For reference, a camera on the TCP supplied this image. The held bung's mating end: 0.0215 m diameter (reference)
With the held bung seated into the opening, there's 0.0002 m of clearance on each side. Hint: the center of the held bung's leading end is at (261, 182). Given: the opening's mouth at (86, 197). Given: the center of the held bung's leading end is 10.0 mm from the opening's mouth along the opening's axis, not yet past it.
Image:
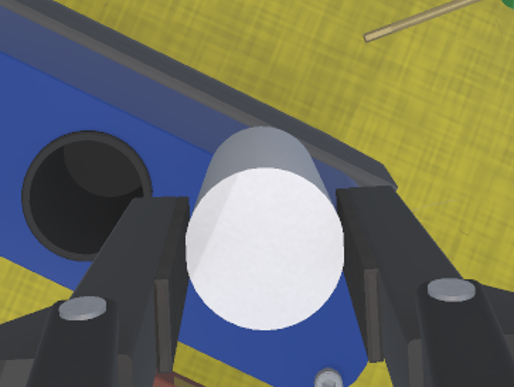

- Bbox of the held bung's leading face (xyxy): [206, 126, 316, 237]
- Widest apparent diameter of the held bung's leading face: 112 px
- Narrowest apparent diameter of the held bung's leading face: 110 px
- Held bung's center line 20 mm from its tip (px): (263, 215)
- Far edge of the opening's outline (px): (74, 253)
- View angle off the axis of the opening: 19°
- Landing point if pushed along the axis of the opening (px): (259, 166)
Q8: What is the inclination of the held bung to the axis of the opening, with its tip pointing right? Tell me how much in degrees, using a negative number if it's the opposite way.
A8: 2
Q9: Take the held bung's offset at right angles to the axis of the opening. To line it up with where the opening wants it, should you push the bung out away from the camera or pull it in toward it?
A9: Push out
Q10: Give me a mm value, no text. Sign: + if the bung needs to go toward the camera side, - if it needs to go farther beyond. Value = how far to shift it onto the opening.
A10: -12.1
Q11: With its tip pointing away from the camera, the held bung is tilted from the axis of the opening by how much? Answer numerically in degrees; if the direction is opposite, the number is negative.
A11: 1
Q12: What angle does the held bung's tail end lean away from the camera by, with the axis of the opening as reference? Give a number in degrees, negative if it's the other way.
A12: -1
